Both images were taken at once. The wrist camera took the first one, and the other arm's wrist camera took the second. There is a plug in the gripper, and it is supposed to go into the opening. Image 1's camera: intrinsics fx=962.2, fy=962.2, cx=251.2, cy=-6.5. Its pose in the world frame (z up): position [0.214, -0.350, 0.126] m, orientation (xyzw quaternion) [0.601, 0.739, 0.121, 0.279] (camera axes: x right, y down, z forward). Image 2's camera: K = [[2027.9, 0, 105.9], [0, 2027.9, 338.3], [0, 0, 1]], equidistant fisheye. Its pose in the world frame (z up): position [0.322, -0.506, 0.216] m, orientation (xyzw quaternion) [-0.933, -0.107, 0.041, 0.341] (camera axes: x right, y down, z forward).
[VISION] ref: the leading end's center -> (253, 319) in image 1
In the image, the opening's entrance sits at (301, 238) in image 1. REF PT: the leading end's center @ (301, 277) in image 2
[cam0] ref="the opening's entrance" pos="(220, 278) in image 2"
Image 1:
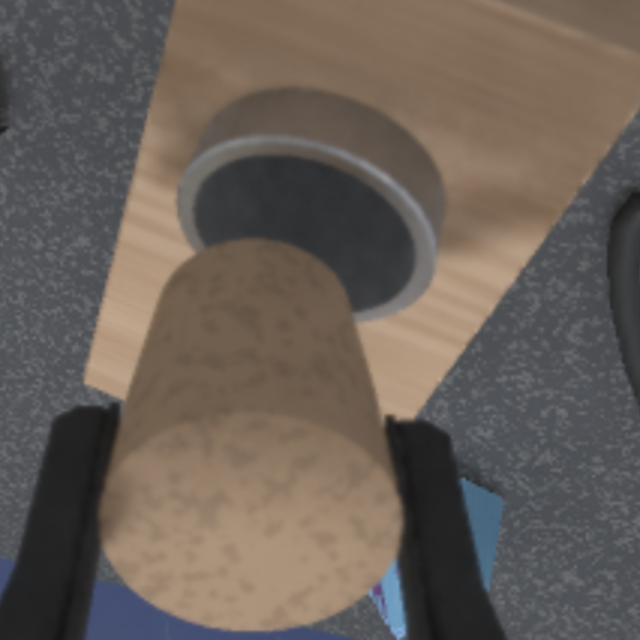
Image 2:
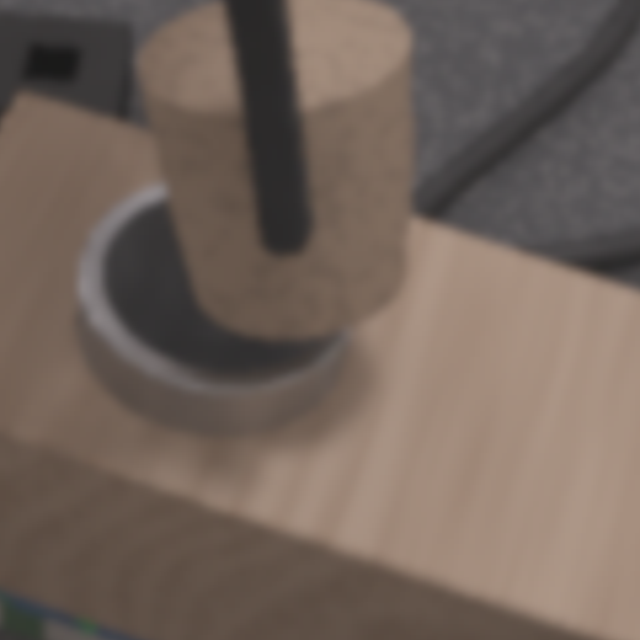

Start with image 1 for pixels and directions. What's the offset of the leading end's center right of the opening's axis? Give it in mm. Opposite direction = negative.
-2.3
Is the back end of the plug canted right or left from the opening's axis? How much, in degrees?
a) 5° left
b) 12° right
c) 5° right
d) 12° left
b
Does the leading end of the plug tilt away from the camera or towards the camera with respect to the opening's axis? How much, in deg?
Away, 17°
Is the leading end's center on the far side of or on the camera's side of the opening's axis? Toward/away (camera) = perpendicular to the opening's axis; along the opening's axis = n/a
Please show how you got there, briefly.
Image 1: leading end at (253, 319), opening at (301, 238)
Image 2: leading end at (301, 277), opening at (220, 278)
Let g be the gap along the axis, d the offset away from image 1's camera, and s the offset to the right in image 1
s ≈ -2.3 mm
In image 1 it looks 10.7 mm out along the axis: 0.78 g + 0.62 d + 0.01 s = 10.7
In image 2 it looks 8.6 mm across the axis (right is positive): 0.99 d + 0.15 s = 8.6
Solving: g = 6.6 mm, d = 9.0 mm
Answer: Far side
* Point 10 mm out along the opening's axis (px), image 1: (279, 308)
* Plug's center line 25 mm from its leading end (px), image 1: (250, 501)
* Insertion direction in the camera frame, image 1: [0.28, -0.57, 0.77]
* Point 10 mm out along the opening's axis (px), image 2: (230, 218)
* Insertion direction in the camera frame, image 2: [-0.06, 0.62, 0.78]
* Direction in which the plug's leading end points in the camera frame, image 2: [0.15, 0.82, 0.55]
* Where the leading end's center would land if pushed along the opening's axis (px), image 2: (293, 315)
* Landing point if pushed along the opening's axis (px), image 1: (268, 276)
